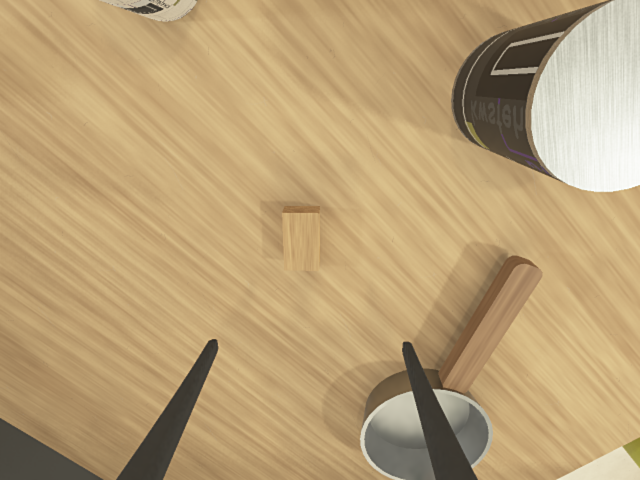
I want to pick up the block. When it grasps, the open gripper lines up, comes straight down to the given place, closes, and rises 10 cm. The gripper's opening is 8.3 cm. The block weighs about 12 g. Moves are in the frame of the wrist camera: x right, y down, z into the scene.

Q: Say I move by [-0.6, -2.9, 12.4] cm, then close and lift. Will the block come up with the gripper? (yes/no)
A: yes
